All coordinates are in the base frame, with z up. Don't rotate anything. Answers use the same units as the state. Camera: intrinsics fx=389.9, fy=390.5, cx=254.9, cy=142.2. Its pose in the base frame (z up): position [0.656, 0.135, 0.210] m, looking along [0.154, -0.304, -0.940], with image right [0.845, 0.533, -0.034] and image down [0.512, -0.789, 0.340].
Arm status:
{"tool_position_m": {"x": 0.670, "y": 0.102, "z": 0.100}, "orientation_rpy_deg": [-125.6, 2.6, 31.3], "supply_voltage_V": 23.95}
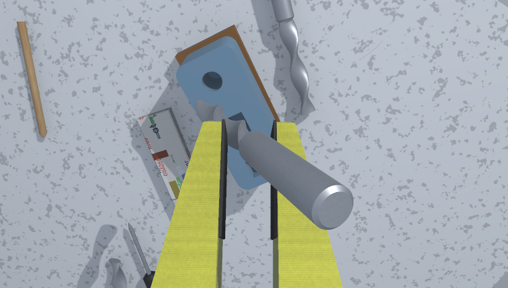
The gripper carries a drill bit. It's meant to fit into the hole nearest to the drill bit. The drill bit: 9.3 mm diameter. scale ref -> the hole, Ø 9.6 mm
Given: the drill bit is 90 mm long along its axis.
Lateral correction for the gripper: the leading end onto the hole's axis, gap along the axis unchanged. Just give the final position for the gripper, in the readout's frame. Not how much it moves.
{"x": 0.669, "y": 0.103, "z": 0.100}
